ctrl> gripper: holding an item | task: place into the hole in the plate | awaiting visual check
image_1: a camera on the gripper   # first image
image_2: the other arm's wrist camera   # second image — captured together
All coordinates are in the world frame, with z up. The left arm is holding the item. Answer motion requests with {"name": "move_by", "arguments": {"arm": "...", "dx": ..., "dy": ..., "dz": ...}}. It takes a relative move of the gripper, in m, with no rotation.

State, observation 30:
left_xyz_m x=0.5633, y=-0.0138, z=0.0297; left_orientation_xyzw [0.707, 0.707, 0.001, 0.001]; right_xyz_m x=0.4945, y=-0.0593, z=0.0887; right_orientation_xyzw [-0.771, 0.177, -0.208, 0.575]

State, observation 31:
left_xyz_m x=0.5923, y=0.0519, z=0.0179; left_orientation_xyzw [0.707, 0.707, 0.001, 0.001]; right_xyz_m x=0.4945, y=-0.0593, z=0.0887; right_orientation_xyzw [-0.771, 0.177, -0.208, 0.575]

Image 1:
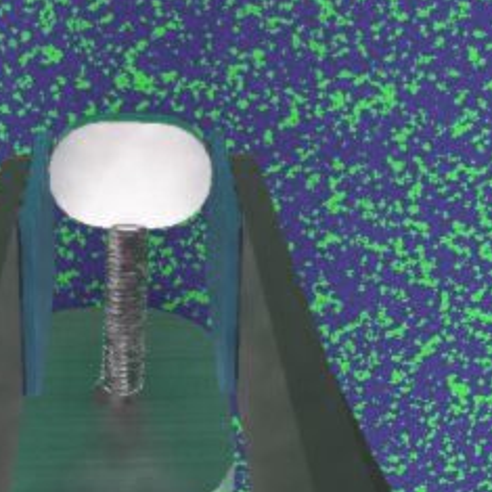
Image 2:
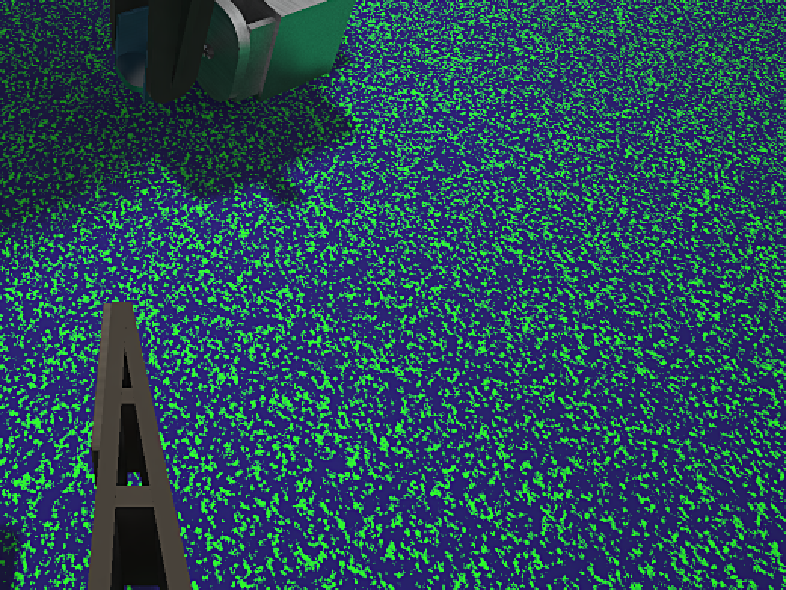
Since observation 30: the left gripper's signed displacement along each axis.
x=0.0290, y=0.0657, z=-0.0118
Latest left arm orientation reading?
[0.707, 0.707, 0.001, 0.001]
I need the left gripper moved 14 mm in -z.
{"name": "move_by", "arguments": {"arm": "left", "dx": 0.0000, "dy": 0.0000, "dz": -0.0140}}
